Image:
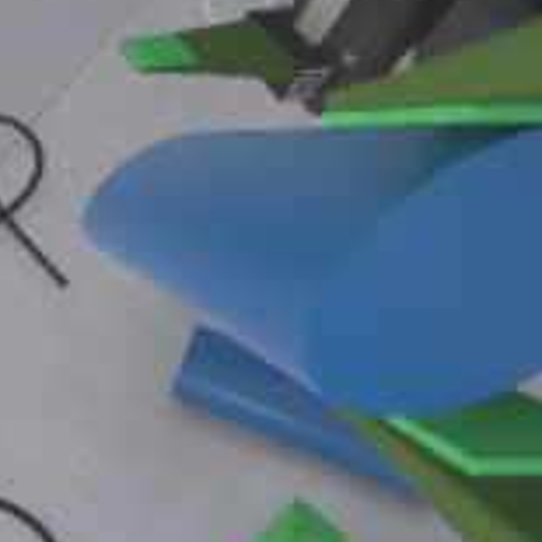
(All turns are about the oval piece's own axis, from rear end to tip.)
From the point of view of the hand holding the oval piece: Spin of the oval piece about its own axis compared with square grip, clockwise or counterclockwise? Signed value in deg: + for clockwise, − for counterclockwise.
-31

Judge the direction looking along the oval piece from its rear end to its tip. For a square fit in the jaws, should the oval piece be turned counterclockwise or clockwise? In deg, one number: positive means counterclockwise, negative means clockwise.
-31

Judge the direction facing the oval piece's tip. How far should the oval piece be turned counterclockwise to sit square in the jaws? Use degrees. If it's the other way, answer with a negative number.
31
